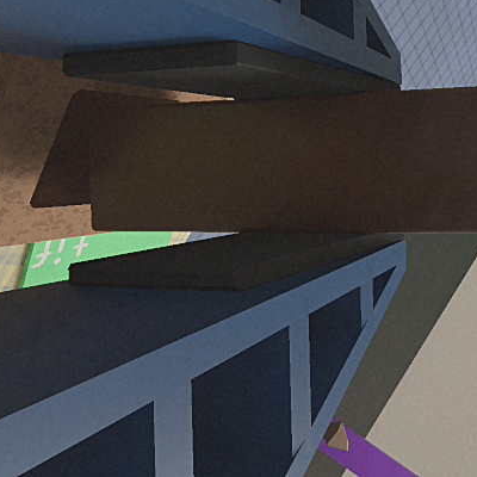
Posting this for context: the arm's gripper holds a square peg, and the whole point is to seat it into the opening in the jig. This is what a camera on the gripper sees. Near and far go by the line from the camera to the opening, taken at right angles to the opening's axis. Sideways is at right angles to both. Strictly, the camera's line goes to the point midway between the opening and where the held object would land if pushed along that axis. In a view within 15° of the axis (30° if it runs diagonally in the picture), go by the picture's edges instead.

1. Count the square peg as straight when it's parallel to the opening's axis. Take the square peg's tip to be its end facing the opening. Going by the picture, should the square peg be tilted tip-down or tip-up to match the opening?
tip-up
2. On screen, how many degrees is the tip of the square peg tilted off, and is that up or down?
26°, down
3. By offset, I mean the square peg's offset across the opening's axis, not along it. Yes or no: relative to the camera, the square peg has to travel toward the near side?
Yes
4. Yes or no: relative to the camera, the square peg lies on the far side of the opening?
Yes
